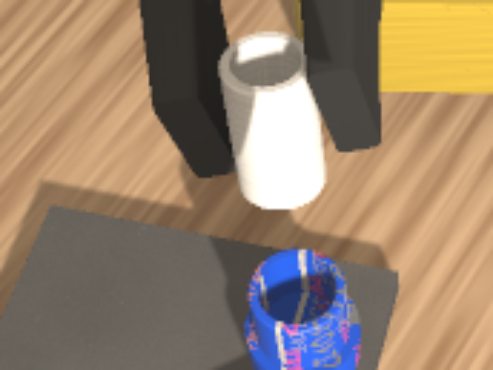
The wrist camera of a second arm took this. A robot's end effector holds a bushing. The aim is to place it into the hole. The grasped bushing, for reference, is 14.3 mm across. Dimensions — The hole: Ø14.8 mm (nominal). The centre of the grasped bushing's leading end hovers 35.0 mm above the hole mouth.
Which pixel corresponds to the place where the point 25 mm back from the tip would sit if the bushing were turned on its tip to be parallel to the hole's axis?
(267, 80)
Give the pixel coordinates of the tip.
(282, 177)
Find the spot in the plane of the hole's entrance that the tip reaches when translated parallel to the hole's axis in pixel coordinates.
(298, 285)
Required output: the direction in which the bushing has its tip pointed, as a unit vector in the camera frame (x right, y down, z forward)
[0.04, 0.65, 0.76]
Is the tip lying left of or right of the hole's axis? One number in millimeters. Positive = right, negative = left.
0.3
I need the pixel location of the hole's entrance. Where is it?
(296, 289)
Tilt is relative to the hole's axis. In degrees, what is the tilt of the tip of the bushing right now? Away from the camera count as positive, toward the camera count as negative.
-8°
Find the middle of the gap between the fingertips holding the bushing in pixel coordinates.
(270, 126)
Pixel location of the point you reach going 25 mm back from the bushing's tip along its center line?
(266, 62)
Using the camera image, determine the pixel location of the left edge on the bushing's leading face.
(238, 183)
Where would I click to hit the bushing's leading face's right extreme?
(325, 171)
